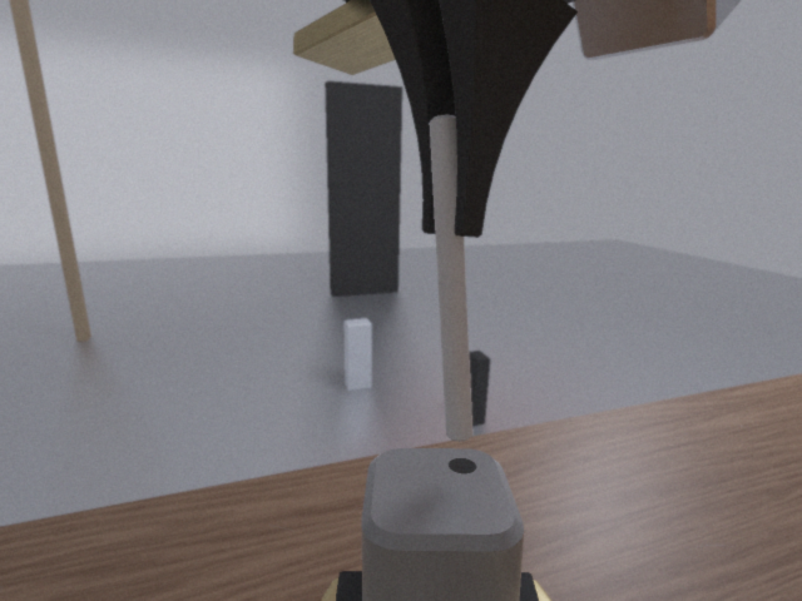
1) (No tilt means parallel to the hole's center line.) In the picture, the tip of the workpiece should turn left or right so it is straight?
left
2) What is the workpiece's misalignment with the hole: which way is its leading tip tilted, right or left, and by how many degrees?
Right, 5 degrees
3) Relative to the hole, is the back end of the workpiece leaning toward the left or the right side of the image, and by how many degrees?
Toward the left side, 5 degrees
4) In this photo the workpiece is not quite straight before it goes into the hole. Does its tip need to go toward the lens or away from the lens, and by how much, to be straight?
Away from the lens, 4°
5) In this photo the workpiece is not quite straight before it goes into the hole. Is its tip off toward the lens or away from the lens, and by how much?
Toward the lens, 4°
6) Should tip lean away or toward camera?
away
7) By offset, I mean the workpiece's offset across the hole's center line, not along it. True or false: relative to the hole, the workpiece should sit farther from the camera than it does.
True
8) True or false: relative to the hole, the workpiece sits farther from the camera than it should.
False
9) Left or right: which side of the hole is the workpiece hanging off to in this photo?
left
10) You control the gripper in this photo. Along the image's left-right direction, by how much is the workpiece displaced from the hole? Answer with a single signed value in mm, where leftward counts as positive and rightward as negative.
+0.8 mm
